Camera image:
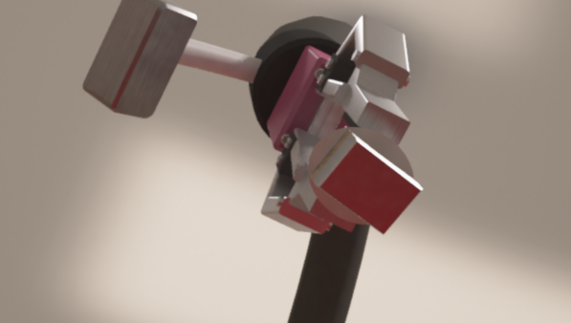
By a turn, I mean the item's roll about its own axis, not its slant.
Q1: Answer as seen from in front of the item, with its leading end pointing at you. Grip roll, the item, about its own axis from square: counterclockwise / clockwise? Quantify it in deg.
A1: clockwise, 12 degrees
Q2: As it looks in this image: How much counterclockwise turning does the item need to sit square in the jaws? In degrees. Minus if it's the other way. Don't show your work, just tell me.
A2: 12
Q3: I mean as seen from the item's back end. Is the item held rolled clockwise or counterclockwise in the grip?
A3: counterclockwise
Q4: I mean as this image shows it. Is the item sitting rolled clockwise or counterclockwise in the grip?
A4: clockwise
